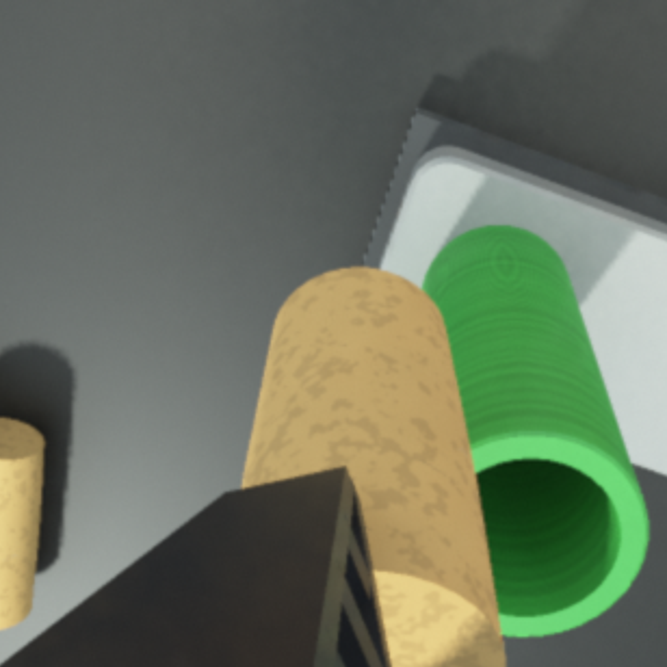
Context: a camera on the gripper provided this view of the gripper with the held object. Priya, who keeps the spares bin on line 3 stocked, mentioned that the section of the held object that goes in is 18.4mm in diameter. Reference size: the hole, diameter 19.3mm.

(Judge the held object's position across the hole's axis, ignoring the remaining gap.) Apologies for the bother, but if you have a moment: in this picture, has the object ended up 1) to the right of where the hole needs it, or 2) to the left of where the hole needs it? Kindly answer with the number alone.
2

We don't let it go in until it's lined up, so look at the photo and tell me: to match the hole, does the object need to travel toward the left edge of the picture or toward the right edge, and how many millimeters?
Toward the right edge, 16 mm

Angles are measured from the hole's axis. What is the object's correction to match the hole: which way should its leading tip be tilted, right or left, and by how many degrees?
Right, 3 degrees

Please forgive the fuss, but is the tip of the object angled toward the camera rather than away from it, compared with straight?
Yes

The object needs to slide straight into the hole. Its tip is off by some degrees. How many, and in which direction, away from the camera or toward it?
13 degrees, toward the camera.

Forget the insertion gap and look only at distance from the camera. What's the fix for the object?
Move it away from the camera.
